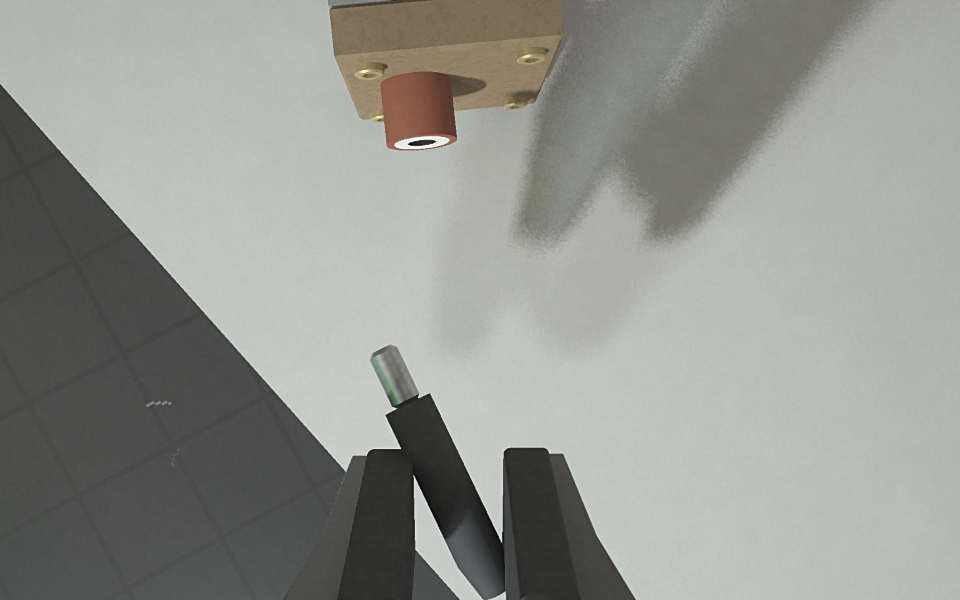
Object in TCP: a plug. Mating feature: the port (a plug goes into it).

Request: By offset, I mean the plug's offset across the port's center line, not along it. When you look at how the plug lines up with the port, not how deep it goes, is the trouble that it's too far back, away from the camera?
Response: No
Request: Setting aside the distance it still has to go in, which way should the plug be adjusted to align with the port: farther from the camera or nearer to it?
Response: Farther
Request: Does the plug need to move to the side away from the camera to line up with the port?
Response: Yes
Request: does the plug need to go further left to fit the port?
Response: no
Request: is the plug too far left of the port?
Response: yes
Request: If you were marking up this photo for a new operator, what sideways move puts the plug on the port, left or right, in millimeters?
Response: Right, 11.7 mm
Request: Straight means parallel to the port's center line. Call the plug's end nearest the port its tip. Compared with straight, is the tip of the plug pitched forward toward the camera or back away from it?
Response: The tip is pitched back away from the camera.
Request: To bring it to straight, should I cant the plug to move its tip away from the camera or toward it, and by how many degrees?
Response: Tip toward the camera, 3°
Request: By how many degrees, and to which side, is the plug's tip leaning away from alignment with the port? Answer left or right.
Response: 19 degrees, left
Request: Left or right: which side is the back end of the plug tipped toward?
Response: Right
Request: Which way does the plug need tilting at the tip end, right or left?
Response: Right
